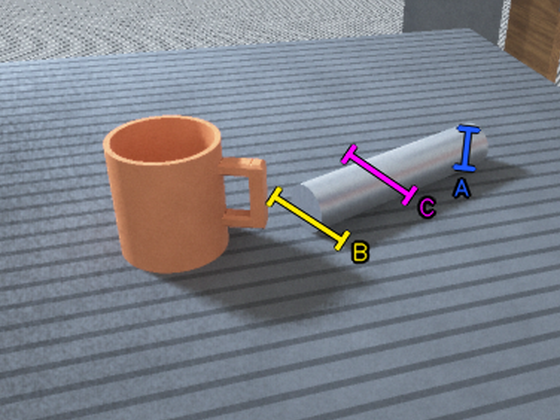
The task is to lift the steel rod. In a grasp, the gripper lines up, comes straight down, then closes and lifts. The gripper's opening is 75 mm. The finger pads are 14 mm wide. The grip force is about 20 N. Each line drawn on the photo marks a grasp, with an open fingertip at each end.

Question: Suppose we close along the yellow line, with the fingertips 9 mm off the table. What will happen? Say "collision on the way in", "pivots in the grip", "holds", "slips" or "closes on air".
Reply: pivots in the grip
